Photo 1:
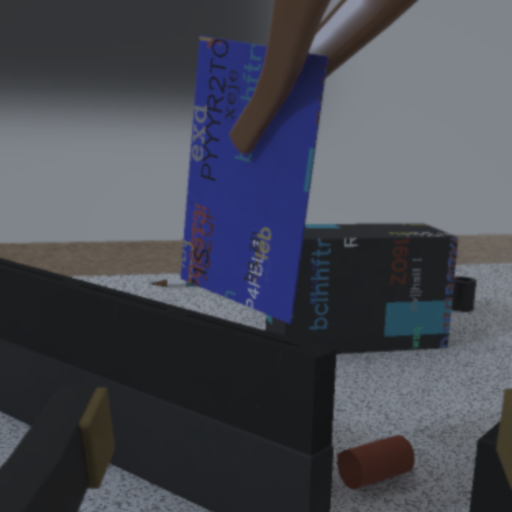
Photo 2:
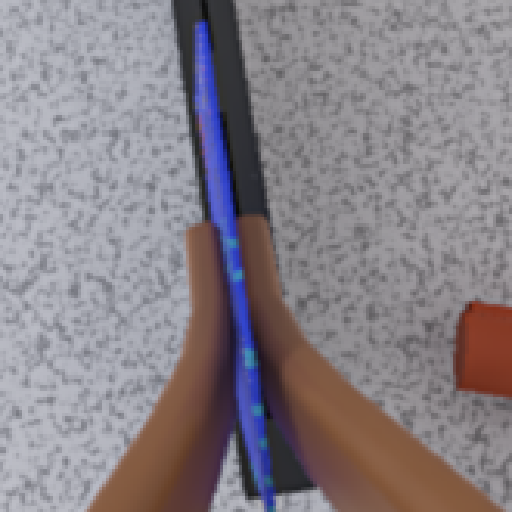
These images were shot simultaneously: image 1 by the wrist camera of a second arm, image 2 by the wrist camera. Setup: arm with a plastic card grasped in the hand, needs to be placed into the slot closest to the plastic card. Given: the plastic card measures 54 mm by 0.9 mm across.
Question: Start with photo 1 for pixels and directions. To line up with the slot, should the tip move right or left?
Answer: Right
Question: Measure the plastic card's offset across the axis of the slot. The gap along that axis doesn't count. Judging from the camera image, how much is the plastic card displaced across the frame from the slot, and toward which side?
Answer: 3 mm toward the left
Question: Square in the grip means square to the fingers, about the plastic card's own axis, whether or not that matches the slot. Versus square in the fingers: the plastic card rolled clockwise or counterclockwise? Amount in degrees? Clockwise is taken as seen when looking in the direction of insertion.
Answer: Clockwise, 0.2°
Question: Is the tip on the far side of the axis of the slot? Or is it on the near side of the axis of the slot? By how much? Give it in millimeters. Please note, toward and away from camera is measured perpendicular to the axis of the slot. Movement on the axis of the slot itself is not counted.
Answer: Near side, 3 mm
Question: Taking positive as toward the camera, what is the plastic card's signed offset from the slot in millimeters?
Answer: +3 mm
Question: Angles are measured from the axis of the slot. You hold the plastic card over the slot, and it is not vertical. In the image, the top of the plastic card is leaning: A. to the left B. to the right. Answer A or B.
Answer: B
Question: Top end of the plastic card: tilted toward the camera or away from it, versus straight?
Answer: Toward
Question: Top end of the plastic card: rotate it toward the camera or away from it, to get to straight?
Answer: Away
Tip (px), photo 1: (232, 300)
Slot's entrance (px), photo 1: (240, 329)
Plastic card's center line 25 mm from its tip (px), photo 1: (240, 232)
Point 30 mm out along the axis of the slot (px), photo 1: (241, 249)
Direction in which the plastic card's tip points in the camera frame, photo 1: [-0.14, 0.92, 0.36]
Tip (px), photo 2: (220, 256)
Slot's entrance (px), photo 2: (243, 258)
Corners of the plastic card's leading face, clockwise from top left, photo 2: (197, 109), (202, 108), (245, 414), (240, 414)
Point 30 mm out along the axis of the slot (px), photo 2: (245, 239)
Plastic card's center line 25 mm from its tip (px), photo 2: (224, 259)
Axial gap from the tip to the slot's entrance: 12 mm
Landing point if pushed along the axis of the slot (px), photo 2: (221, 263)
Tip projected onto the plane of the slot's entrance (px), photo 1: (232, 332)
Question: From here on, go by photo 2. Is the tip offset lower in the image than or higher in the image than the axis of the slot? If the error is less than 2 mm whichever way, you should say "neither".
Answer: neither
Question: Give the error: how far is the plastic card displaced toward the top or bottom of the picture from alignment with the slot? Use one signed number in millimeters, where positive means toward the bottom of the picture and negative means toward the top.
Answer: +1 mm
